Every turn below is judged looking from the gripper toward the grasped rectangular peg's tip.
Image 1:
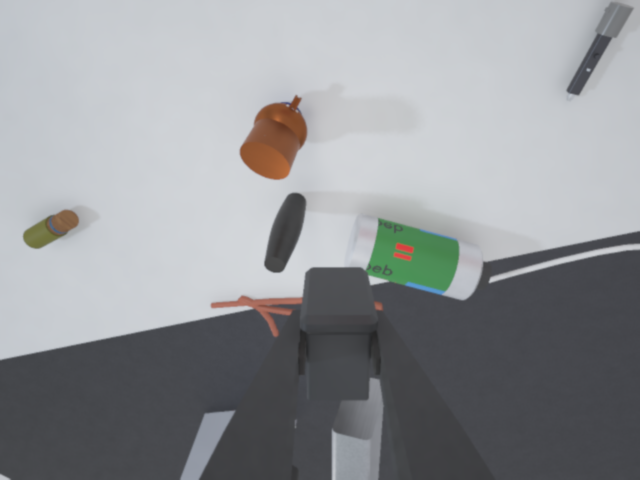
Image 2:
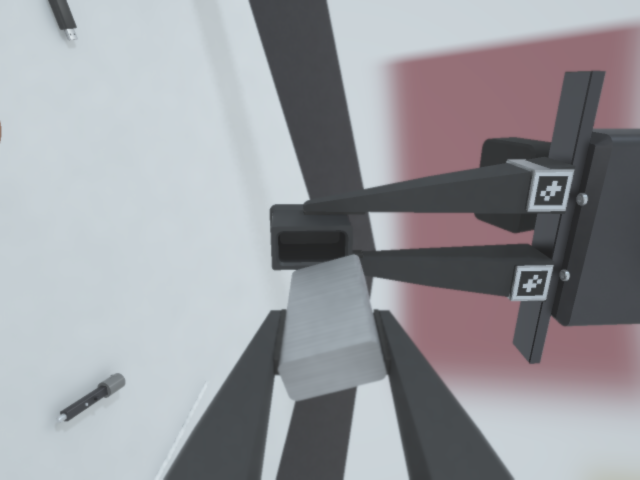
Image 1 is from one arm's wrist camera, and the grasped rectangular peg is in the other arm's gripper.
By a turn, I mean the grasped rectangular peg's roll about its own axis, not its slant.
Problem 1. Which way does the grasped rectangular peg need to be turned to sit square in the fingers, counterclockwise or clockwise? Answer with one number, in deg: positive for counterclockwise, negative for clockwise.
-17
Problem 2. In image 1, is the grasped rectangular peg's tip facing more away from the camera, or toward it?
toward
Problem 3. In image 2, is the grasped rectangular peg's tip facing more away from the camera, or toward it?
away
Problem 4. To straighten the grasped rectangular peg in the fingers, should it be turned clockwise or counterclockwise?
clockwise
